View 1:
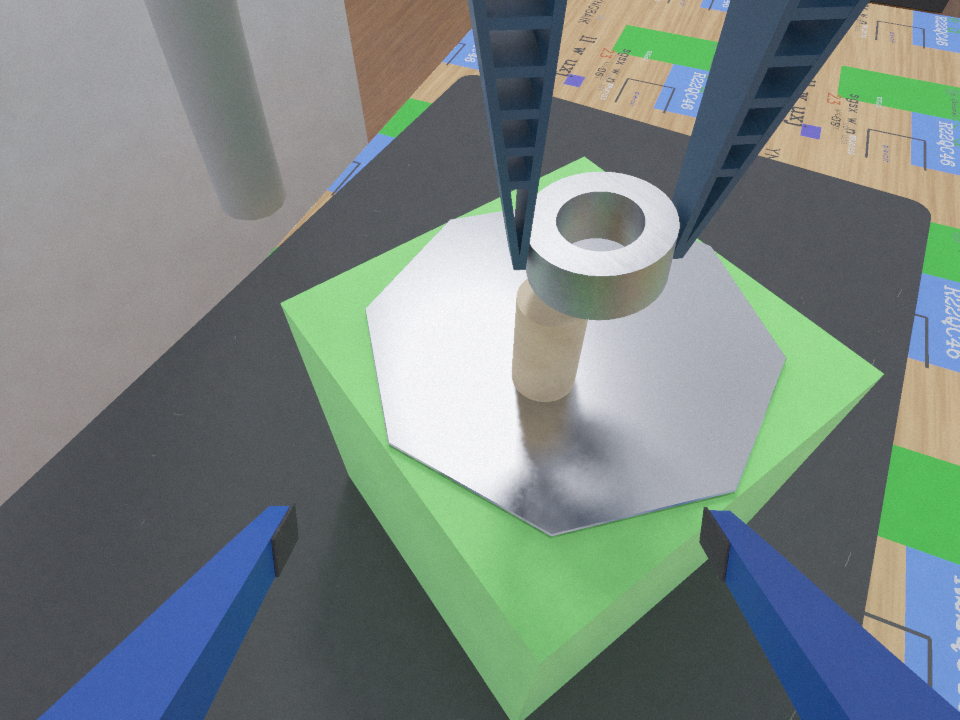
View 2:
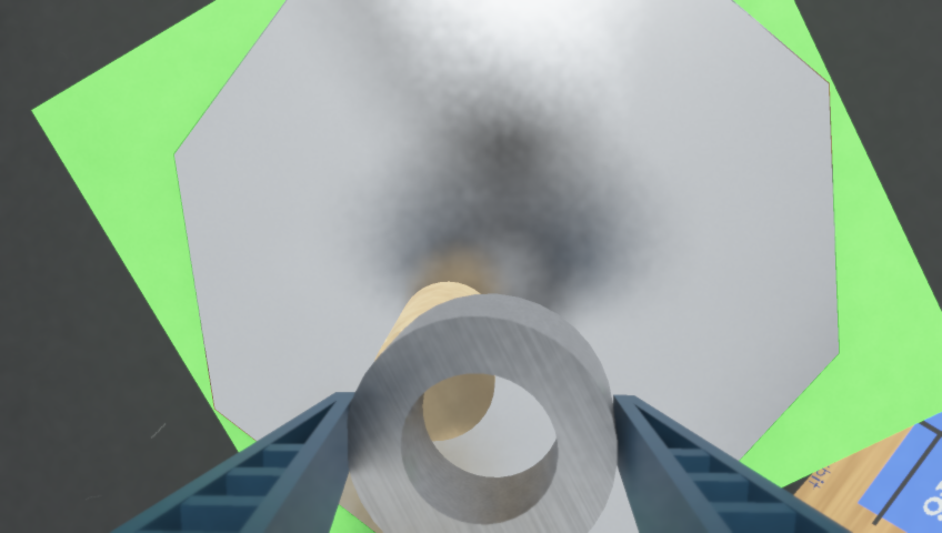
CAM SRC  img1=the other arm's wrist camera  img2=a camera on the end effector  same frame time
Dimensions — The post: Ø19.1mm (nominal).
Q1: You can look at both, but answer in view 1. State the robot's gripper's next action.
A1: Tilt the grasped component's back end 5° right, pivoting on its leading end. Shift the grasped component 8.9 mm left and 2.4 mm towards the camera. Then slide it straight on.
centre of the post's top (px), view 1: [553, 298]
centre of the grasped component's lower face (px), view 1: [596, 266]
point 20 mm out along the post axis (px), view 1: [562, 239]
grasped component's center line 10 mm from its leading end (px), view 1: [598, 235]
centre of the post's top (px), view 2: [432, 382]
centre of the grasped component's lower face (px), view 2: [491, 411]
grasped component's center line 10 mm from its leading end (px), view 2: [482, 436]
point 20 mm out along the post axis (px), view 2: [419, 427]
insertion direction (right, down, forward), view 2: [0.04, -0.16, 0.99]
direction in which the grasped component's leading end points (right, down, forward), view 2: [0.13, -0.16, 0.98]
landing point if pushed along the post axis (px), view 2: [492, 387]
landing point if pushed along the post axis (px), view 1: [589, 297]
